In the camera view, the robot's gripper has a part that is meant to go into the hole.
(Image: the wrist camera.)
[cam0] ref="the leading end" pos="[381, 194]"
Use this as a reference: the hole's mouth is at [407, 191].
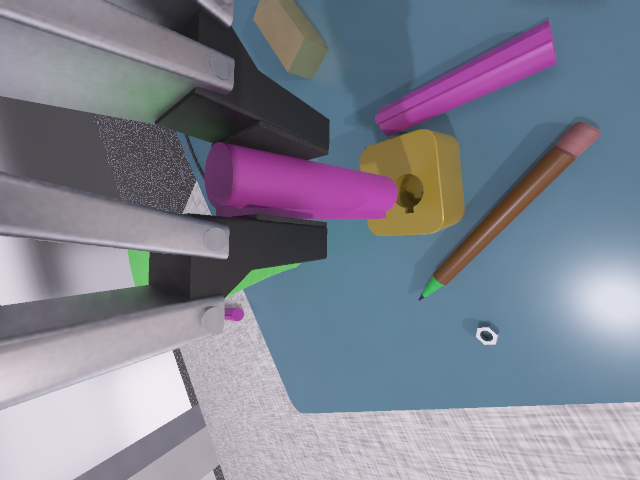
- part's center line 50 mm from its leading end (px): [297, 185]
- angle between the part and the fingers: 6 degrees
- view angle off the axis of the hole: 27 degrees
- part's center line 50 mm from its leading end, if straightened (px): [300, 204]
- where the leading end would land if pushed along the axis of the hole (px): [403, 191]

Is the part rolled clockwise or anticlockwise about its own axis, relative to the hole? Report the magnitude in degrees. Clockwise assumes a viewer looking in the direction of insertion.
clockwise, 2 degrees

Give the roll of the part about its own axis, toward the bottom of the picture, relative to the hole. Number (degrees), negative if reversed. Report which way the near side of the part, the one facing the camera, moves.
2

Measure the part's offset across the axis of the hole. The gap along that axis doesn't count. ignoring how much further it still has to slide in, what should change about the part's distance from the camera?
make it closer

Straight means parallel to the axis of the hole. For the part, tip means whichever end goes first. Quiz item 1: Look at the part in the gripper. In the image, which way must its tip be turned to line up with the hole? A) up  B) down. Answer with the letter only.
A

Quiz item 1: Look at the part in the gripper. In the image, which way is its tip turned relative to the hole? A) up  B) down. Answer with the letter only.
B
